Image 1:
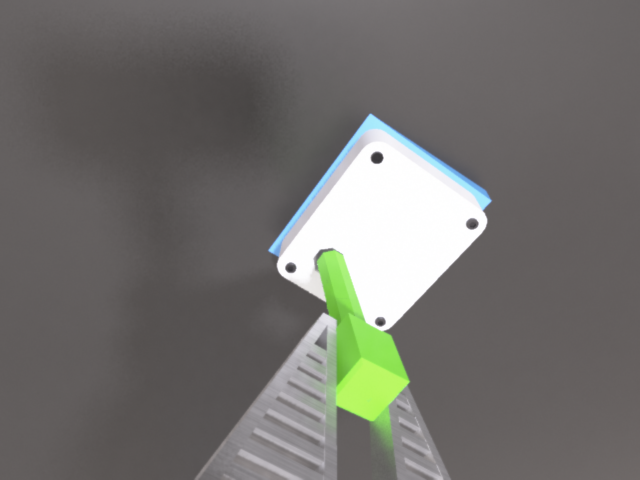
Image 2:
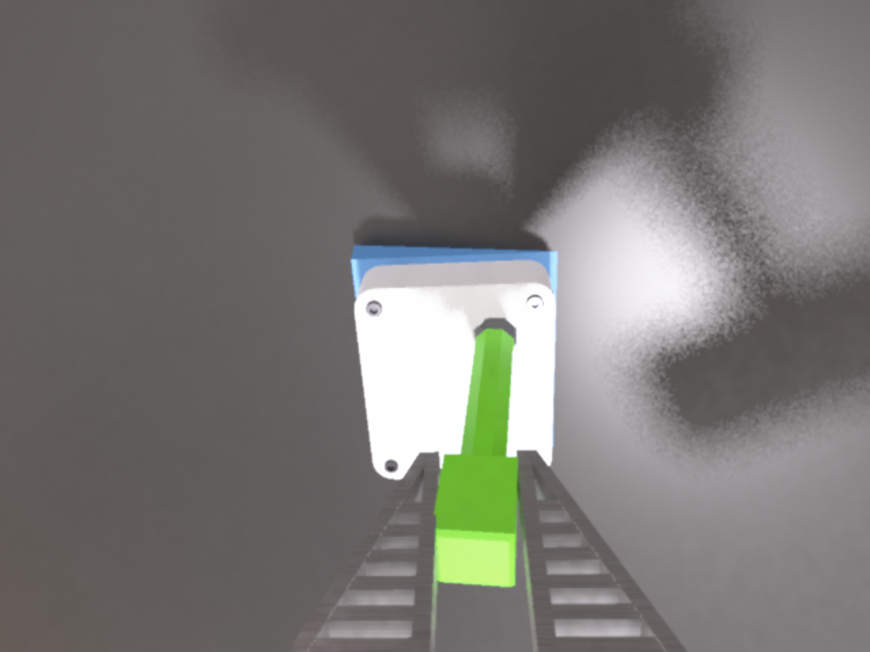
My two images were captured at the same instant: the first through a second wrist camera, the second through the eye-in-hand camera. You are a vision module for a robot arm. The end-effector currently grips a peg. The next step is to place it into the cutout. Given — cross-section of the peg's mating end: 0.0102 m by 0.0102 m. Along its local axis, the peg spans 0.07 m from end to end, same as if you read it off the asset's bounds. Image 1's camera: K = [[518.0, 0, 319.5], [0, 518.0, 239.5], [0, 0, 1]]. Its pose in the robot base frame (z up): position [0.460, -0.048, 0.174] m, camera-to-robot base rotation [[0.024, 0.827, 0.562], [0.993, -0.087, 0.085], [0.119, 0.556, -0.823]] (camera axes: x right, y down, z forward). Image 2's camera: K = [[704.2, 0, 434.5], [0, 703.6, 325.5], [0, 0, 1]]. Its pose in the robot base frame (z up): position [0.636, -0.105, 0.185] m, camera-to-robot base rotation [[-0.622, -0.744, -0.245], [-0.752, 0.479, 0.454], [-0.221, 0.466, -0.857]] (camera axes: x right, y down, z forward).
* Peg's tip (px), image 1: (331, 263)
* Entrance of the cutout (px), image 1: (328, 262)
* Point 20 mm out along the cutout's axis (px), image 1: (327, 291)
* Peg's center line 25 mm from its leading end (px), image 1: (341, 299)
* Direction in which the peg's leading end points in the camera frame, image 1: [-0.11, -0.43, 0.90]
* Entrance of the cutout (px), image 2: (495, 337)
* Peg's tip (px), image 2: (494, 344)
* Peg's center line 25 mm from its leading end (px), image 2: (488, 405)
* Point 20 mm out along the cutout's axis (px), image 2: (499, 376)
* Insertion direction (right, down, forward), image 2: [0.04, -0.47, 0.88]
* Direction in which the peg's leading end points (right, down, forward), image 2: [0.13, -0.57, 0.81]
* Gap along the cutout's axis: 2.0 mm
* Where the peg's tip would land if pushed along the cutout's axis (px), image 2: (494, 340)
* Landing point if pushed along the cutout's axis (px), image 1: (331, 260)
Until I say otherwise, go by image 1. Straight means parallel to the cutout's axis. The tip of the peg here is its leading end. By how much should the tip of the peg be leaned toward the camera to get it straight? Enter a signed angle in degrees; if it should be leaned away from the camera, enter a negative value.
3°
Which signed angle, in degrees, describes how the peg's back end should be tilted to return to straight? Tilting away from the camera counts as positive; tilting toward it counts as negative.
+3°
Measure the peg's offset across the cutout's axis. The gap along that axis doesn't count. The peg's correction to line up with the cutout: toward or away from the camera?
Away
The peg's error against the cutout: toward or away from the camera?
Toward
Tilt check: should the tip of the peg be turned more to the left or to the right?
right
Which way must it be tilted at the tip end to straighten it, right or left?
right
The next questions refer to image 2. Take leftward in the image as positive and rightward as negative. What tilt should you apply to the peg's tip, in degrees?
6°
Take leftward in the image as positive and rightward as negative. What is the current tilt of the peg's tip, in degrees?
-6°
